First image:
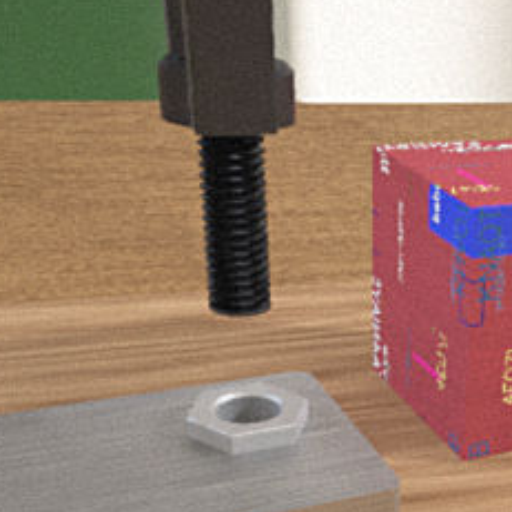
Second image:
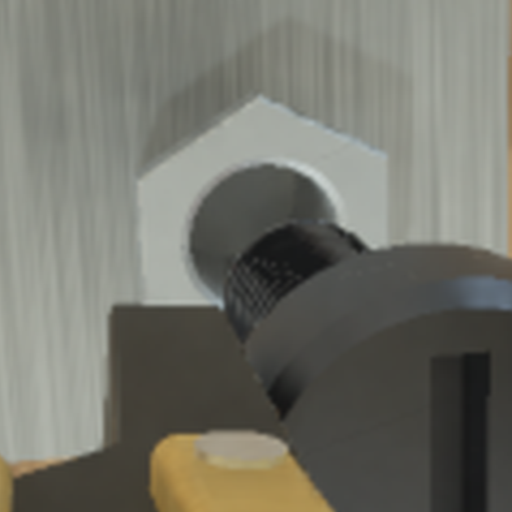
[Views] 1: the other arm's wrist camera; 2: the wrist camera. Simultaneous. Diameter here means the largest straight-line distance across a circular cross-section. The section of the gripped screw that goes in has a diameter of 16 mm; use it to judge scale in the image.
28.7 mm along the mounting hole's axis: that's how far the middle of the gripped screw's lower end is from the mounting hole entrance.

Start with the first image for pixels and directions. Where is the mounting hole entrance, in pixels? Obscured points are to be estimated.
(247,407)
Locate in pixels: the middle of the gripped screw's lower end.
(240,307)
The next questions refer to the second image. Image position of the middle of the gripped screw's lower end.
(300,293)
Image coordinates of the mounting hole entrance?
(265,240)
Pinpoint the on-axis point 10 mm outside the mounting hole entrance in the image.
(278,258)
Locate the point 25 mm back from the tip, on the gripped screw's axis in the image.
(352,361)
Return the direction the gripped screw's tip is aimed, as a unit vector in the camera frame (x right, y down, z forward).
[0.03, -0.33, 0.94]
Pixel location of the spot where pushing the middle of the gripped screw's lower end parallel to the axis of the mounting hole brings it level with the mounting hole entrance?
(259,237)
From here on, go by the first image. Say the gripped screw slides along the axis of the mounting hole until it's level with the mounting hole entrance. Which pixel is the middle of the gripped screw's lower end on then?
(247,408)
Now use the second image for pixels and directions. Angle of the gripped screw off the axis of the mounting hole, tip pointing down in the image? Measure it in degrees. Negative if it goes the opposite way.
-1
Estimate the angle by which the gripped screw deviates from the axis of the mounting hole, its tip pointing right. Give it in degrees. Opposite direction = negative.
-1
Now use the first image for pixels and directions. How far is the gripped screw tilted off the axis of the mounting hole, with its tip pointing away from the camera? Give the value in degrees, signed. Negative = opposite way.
-1
